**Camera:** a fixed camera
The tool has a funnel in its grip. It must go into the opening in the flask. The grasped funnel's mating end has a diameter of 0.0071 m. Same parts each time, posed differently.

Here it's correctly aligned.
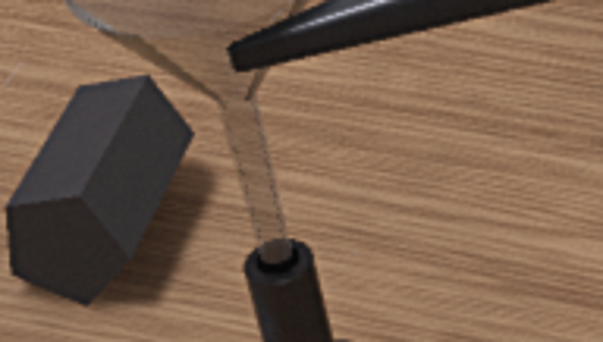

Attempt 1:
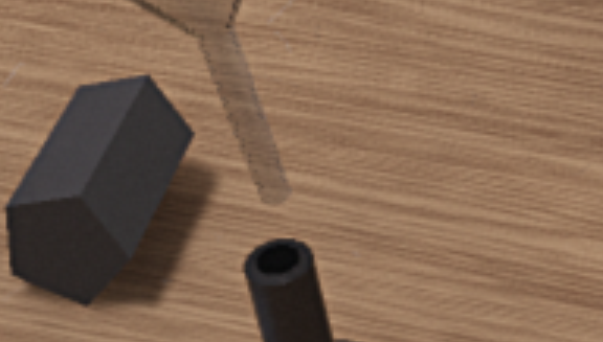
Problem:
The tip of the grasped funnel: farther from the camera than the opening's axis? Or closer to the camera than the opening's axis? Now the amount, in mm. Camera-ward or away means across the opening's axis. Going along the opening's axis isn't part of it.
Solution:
farther, 2.2 mm
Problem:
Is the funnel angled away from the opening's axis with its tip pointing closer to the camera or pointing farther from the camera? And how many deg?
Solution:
closer, 6°
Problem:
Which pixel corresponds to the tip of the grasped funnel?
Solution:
[277, 196]
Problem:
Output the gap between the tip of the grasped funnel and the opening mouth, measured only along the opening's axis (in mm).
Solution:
12.1 mm

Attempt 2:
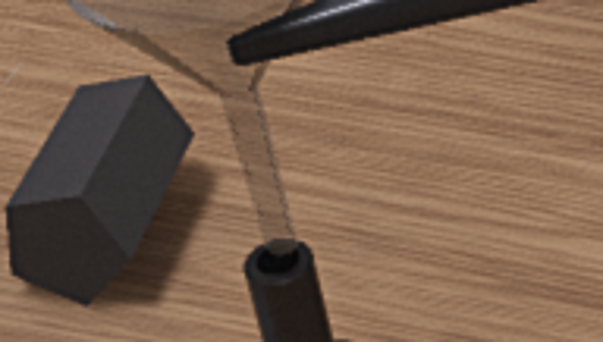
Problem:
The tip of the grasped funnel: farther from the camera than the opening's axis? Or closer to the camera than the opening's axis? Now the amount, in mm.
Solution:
farther, 1.1 mm
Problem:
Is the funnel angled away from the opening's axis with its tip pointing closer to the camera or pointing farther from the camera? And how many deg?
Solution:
0°
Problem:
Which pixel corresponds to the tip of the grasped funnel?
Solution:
[281, 244]
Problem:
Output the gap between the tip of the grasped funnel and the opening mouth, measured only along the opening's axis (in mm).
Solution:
2.3 mm

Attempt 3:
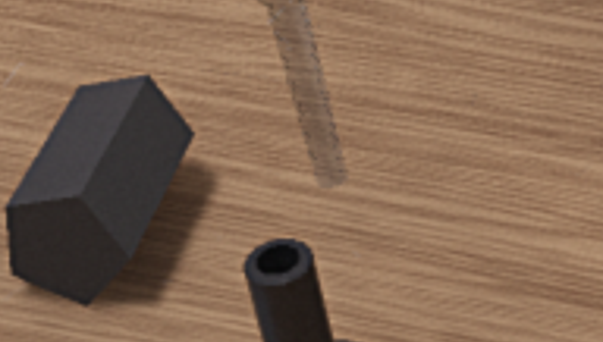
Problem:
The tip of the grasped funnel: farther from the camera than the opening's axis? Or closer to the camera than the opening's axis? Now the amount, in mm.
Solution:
farther, 2.9 mm
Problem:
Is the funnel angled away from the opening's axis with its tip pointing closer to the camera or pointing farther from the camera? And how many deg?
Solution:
closer, 12°
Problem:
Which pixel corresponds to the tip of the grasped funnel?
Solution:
[332, 180]
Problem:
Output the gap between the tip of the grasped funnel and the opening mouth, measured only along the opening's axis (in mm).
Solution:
12.1 mm

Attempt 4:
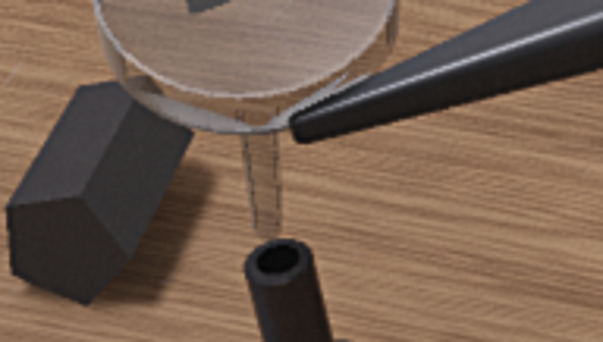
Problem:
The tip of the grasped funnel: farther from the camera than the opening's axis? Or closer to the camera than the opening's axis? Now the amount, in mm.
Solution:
farther, 1.7 mm
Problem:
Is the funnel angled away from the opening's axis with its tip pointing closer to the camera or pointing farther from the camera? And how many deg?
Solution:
farther, 21°
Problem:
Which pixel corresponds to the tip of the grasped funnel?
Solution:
[267, 226]
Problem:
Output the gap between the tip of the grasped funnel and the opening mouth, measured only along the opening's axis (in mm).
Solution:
6.5 mm

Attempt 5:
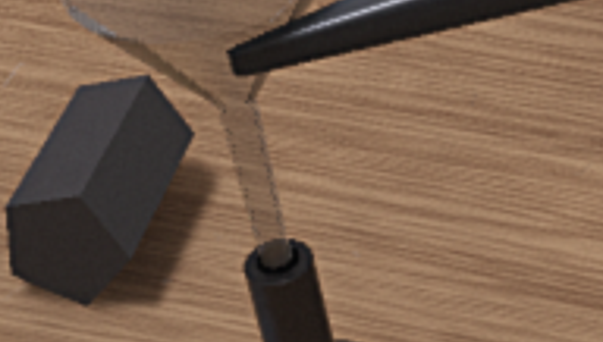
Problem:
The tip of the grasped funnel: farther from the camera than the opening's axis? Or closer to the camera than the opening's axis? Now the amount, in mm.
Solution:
0.0 mm
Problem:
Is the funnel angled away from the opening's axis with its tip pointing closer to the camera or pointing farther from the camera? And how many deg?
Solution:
0°
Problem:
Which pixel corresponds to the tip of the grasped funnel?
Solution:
[276, 257]
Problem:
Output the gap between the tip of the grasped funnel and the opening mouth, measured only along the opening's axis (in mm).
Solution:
0.7 mm
